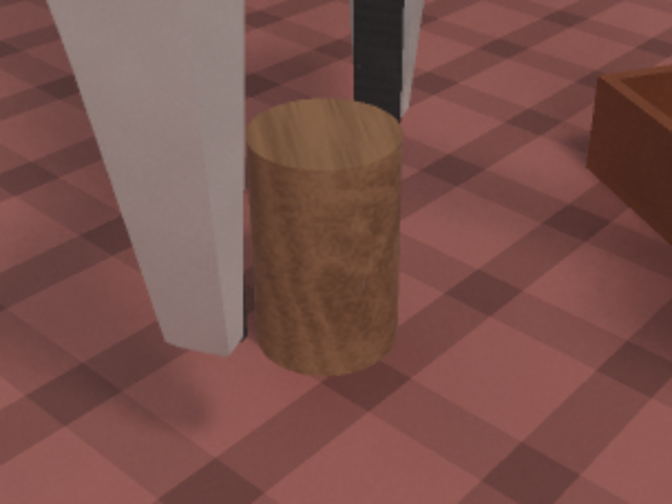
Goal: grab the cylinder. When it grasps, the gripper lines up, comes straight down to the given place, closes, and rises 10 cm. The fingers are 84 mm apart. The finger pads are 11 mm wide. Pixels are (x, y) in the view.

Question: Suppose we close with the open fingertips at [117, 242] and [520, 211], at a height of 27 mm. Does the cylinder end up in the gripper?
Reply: Yes.
